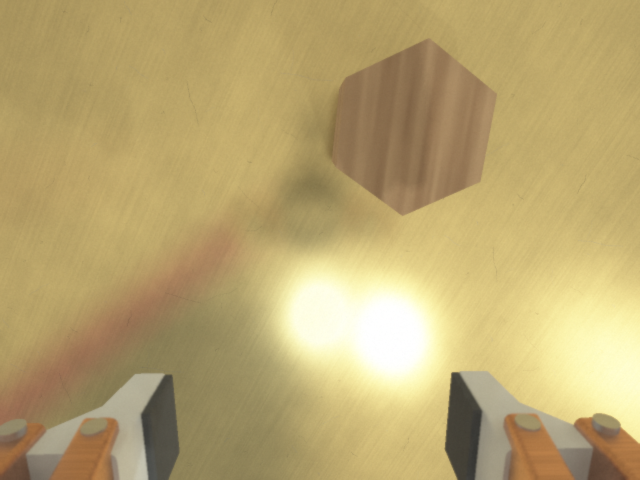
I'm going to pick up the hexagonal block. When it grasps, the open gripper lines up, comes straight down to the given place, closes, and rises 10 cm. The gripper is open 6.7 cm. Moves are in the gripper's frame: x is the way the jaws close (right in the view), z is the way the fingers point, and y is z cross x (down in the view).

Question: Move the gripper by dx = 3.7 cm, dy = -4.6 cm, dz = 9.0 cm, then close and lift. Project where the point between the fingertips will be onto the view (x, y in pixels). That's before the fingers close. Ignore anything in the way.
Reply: (398, 183)

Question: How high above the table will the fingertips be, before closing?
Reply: 1.0 cm

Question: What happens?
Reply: It's held firmly, and lifts cleanly.
